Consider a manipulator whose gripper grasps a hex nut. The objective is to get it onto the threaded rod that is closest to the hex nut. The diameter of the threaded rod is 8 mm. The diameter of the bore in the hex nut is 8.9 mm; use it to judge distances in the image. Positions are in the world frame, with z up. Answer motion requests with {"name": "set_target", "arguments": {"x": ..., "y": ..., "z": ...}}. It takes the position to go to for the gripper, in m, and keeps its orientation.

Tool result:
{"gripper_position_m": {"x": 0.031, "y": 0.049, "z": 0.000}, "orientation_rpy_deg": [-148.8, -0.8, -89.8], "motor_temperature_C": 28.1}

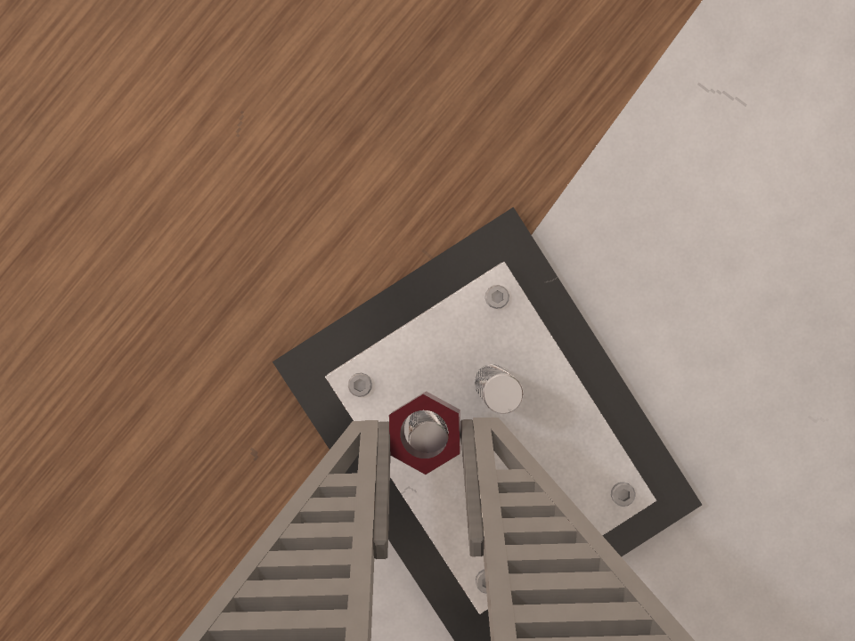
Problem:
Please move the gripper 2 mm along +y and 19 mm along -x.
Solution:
{"name": "set_target", "arguments": {"x": 0.012, "y": 0.051, "z": 0.000}}
